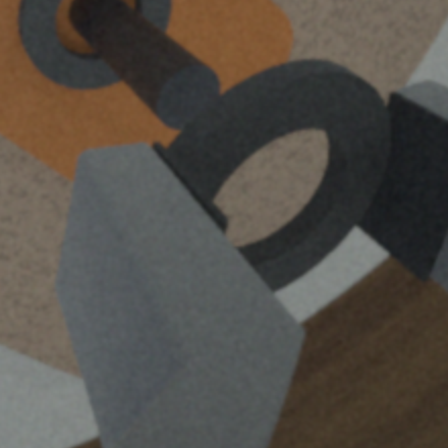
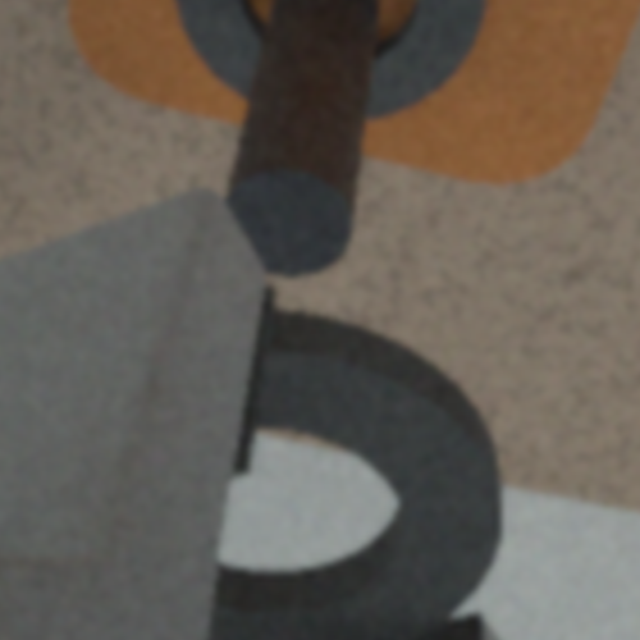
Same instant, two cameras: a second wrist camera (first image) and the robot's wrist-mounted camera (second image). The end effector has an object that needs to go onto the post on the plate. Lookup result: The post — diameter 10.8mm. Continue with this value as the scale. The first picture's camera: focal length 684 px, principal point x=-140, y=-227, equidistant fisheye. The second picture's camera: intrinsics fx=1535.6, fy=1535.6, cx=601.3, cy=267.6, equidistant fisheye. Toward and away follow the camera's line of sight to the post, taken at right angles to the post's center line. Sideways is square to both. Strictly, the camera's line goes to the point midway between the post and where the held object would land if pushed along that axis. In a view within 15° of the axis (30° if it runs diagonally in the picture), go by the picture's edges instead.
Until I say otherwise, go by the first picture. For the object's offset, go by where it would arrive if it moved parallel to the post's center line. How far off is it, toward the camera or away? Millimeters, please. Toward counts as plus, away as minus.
+2.4 mm
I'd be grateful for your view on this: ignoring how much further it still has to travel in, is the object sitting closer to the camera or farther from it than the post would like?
closer
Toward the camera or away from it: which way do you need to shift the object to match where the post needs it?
Away
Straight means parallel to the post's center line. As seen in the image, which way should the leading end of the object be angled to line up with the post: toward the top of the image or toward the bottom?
bottom
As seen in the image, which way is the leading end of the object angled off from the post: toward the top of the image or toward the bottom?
top
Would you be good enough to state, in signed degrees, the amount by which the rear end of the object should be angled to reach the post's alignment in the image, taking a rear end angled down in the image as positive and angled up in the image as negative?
-3°
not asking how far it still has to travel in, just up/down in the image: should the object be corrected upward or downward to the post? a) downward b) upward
b
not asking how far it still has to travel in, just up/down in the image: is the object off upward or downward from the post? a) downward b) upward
a
